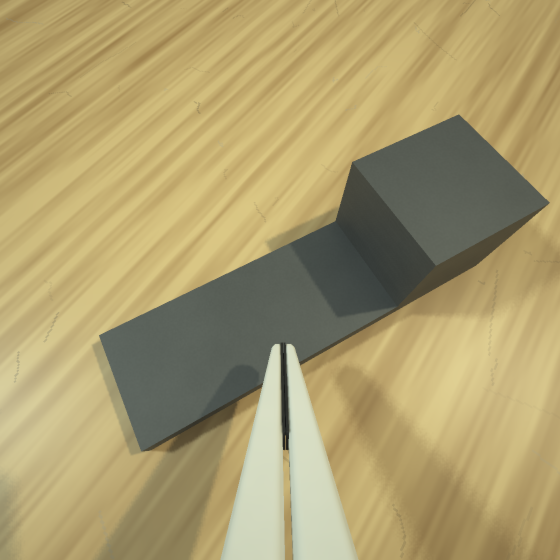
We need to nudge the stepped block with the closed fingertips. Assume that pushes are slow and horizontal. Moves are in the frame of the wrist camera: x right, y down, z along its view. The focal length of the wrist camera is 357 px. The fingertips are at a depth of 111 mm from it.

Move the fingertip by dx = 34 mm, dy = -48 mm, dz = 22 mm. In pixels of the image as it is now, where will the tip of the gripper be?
(375, 208)

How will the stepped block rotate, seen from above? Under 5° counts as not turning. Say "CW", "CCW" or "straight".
straight

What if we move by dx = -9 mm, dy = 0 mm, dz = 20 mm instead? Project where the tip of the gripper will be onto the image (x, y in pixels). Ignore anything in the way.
(258, 340)
